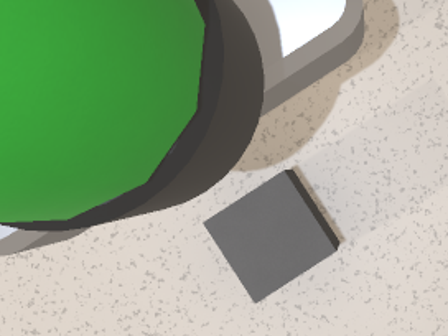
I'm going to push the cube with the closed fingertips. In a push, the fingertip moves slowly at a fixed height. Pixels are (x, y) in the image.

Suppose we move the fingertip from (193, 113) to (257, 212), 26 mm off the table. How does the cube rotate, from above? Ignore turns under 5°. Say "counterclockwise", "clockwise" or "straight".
straight
